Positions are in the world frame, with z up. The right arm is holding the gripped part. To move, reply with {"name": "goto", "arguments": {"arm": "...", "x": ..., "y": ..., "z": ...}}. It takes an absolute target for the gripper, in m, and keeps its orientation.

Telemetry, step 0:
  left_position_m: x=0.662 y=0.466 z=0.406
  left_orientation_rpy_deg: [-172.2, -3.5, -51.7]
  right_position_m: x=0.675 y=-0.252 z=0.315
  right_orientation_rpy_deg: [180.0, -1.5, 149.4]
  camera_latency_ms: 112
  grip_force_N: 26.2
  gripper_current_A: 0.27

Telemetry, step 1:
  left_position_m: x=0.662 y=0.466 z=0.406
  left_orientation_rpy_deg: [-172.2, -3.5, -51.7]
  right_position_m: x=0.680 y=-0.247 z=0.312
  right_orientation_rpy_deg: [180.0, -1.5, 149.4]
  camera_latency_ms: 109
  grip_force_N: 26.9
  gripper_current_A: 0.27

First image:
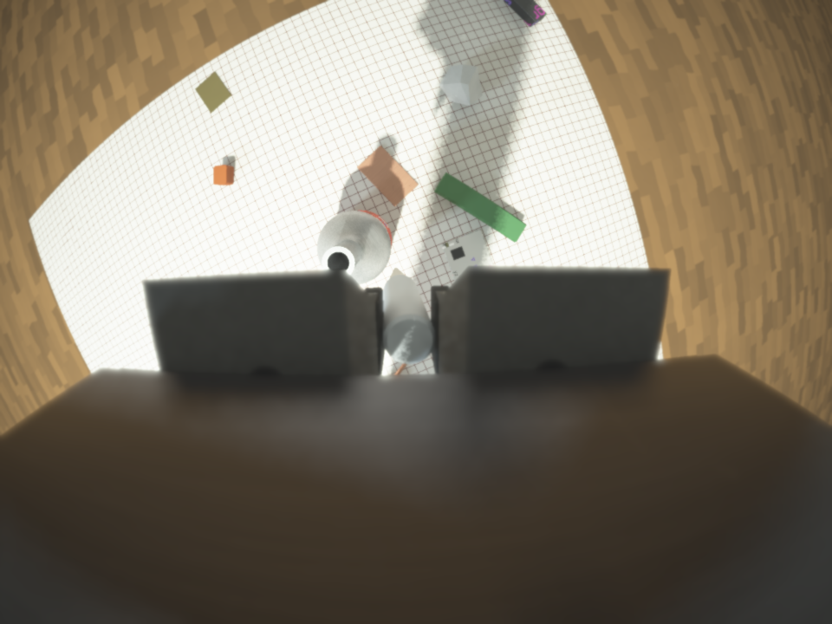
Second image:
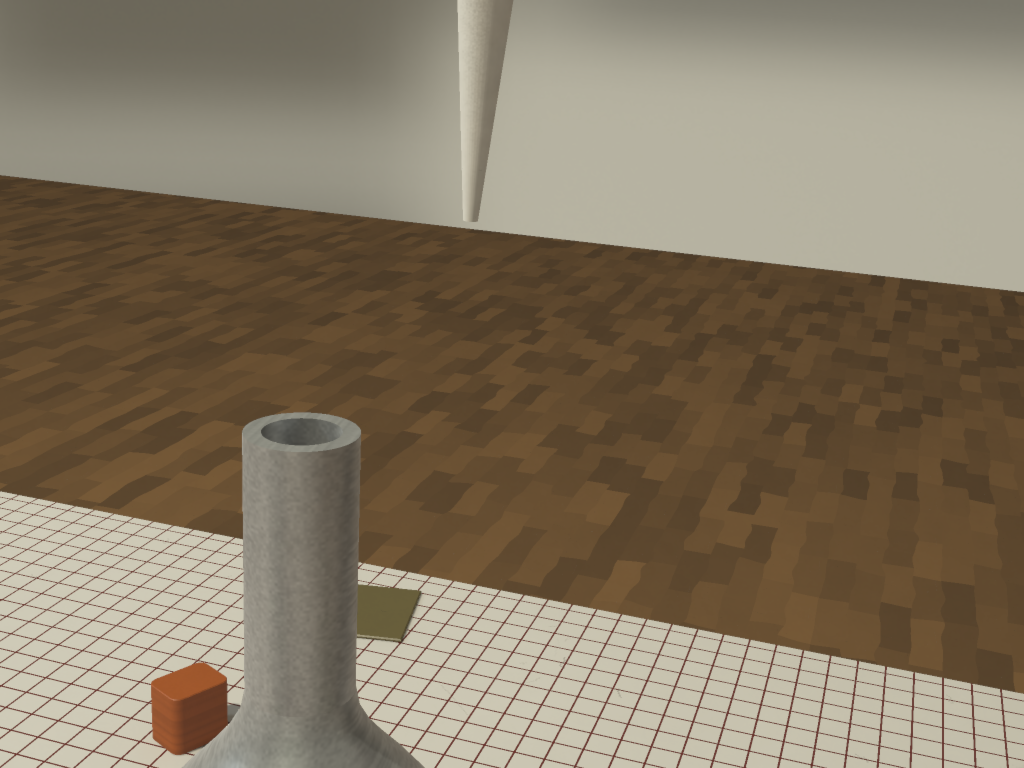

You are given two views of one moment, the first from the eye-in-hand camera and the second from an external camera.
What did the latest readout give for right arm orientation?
[180.0, -1.5, 149.4]
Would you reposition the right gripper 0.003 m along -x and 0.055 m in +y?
{"name": "goto", "arguments": {"arm": "right", "x": 0.677, "y": -0.192, "z": 0.312}}
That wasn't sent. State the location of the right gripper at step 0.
x=0.675 y=-0.252 z=0.315
